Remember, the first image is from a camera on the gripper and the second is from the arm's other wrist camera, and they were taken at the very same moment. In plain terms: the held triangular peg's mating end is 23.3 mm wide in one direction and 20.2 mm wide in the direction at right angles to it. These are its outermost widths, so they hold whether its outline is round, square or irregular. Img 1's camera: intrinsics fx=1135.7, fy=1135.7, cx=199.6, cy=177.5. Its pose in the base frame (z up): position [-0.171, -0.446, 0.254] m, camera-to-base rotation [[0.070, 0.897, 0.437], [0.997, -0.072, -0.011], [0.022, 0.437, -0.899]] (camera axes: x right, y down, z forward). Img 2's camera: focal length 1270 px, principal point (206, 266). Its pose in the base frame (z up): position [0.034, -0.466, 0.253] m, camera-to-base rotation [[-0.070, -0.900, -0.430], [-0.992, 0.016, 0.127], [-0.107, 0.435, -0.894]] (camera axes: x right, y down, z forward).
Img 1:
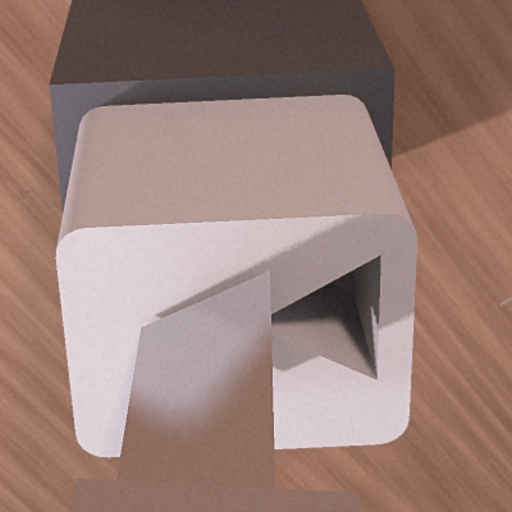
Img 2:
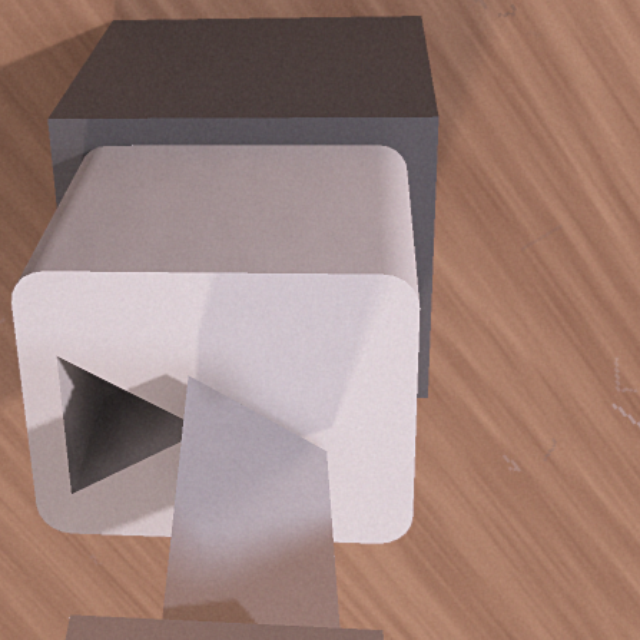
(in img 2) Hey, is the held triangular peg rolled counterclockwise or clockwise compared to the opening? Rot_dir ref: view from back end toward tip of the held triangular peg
Clockwise
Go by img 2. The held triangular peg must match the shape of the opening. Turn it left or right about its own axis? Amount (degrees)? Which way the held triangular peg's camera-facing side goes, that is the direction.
4° left
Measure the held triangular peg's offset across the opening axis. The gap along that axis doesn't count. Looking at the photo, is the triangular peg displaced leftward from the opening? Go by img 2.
No
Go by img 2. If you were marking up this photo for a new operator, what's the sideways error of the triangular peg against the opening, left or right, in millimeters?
Right, 18 mm
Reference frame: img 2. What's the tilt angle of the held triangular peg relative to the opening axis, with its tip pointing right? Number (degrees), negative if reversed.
-4
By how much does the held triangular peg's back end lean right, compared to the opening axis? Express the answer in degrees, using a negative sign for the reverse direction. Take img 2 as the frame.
4
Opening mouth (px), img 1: (336, 321)
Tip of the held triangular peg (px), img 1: (224, 331)
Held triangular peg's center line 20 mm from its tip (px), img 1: (221, 408)
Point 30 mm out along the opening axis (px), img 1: (364, 439)
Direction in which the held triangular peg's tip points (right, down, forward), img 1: [0.04, -0.44, 0.90]
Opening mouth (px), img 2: (110, 428)
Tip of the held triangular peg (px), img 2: (233, 446)
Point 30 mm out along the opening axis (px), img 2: (69, 558)
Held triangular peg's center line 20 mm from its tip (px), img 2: (229, 533)
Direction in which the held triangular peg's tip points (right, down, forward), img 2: [0.04, -0.44, 0.90]
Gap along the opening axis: 3 mm
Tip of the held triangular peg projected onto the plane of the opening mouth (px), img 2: (235, 436)
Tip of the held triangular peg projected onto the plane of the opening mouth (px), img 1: (223, 322)
